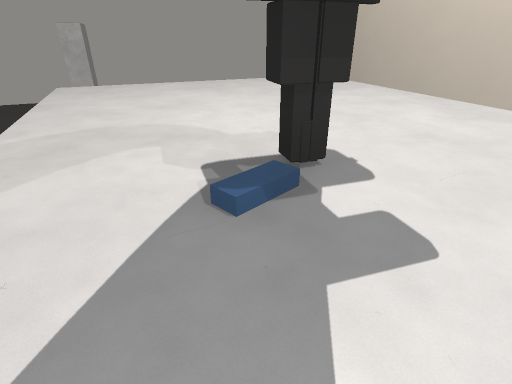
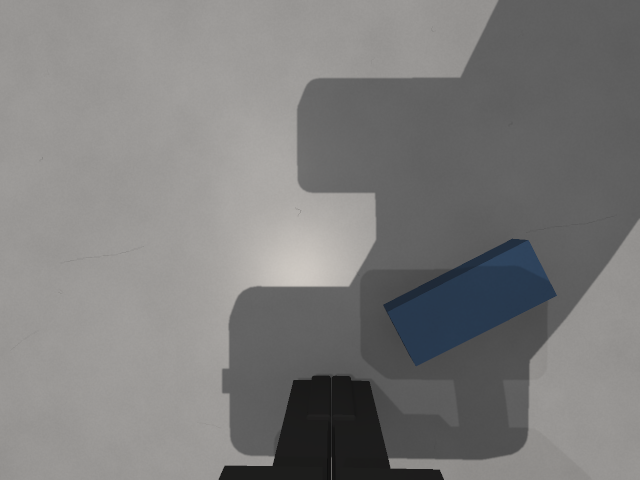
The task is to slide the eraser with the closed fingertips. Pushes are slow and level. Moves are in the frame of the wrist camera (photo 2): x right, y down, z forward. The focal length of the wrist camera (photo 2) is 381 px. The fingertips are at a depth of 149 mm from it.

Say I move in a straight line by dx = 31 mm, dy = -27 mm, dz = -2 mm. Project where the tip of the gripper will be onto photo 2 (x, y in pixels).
(411, 340)

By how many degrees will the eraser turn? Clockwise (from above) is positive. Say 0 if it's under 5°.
0

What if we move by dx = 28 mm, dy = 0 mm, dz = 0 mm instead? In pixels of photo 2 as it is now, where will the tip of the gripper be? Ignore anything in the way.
(403, 409)
